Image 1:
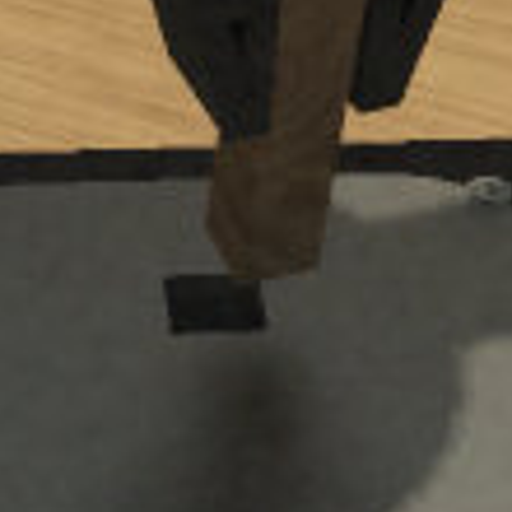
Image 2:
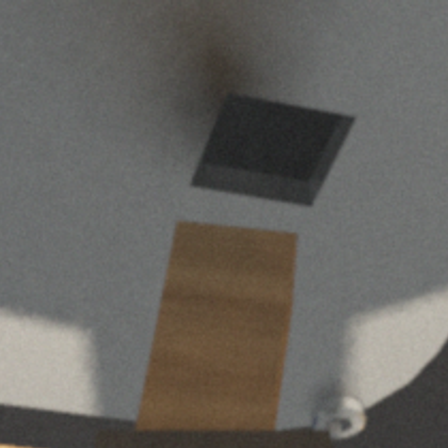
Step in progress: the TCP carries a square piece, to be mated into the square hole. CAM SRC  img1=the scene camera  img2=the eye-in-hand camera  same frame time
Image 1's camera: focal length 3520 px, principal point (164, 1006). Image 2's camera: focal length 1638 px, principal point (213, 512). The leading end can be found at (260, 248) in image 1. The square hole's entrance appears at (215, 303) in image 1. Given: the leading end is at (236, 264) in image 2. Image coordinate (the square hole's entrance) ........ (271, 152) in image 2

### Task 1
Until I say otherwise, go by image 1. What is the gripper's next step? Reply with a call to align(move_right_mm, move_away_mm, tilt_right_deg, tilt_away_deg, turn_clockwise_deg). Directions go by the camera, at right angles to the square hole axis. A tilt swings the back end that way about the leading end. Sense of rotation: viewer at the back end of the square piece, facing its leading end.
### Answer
align(-4.3, 1.3, -4, 10, 17)
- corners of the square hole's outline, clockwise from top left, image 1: (162, 276), (258, 273), (268, 331), (170, 334)
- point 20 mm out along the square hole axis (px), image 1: (222, 134)
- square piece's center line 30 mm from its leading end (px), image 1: (298, 16)
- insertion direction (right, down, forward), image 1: [-0.02, 0.68, 0.73]
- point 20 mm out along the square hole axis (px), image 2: (290, 367)
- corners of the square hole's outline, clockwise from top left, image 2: (227, 92), (357, 116), (311, 207), (188, 186)
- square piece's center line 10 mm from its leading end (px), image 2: (218, 371)
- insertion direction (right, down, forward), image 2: [-0.05, -0.85, 0.52]
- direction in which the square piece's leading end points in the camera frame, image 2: [0.14, -0.84, 0.52]
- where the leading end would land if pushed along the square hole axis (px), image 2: (230, 185)
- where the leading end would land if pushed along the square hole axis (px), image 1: (257, 313)

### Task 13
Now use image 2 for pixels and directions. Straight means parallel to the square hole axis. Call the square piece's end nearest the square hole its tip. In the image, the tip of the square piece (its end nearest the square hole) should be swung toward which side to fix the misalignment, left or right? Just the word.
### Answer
left
